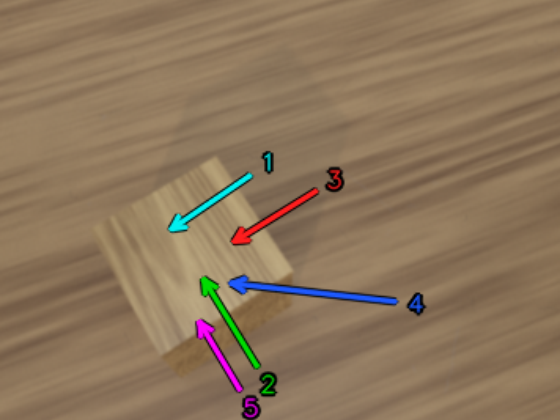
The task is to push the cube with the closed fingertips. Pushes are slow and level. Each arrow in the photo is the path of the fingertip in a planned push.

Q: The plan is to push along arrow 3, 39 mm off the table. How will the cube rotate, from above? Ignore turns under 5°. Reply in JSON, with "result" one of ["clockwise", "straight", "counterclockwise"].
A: {"result": "straight"}

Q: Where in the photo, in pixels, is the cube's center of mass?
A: (198, 270)

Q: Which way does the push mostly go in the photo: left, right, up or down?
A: left

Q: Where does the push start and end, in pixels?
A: From (315, 191) to (234, 241)
